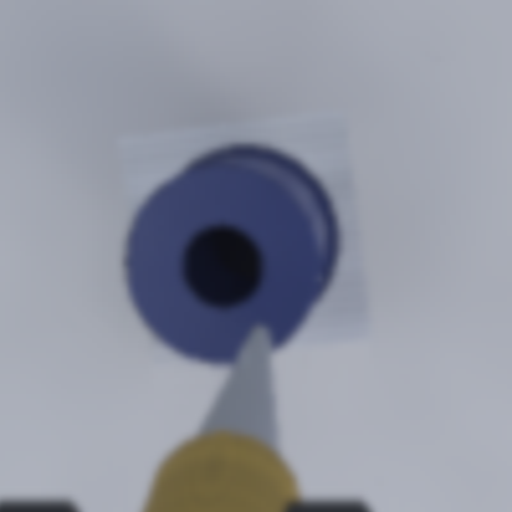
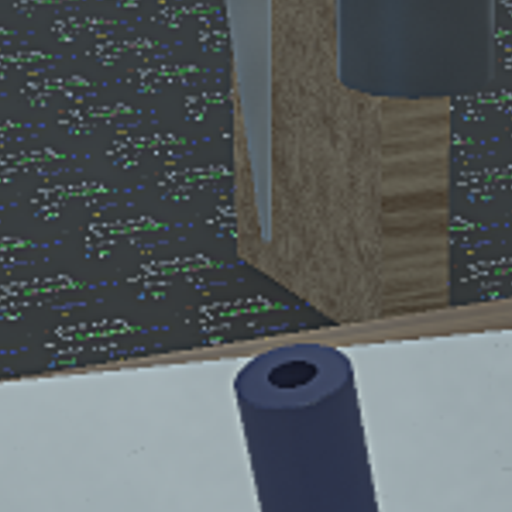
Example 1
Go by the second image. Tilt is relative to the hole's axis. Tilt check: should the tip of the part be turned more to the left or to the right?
right

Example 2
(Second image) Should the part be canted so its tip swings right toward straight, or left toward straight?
Right

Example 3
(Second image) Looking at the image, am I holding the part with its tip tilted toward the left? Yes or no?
Yes

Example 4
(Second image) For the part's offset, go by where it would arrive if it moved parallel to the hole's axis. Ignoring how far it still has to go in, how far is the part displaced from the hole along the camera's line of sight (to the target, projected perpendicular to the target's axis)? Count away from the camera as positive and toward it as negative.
+7.4 mm

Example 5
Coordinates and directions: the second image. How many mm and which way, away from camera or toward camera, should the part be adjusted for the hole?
7.4 mm toward the camera.

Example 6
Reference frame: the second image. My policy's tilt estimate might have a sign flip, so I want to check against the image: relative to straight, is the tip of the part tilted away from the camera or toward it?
The tip is tilted toward the camera.
